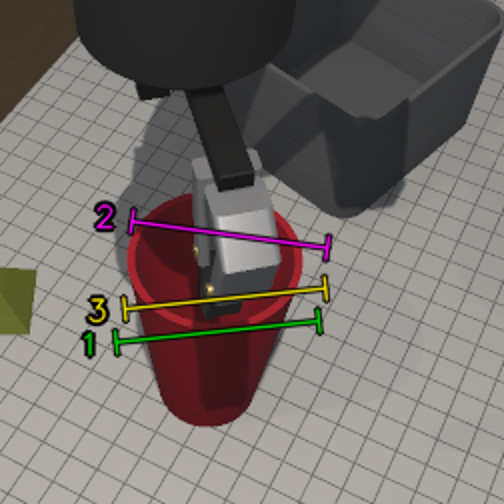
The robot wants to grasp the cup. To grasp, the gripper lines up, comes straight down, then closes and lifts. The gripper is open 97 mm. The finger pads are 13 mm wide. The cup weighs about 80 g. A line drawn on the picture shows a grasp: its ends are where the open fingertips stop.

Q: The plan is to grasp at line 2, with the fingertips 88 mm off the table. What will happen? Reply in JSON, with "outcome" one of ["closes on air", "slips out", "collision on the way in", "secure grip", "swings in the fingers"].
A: {"outcome": "slips out"}
